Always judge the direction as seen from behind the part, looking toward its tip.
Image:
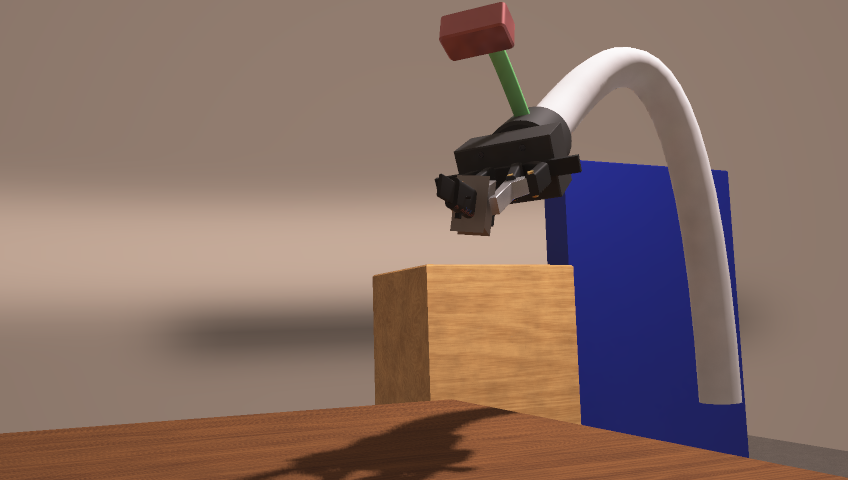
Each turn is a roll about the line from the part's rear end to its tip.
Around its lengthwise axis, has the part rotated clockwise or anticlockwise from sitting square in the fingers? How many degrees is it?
10° anticlockwise
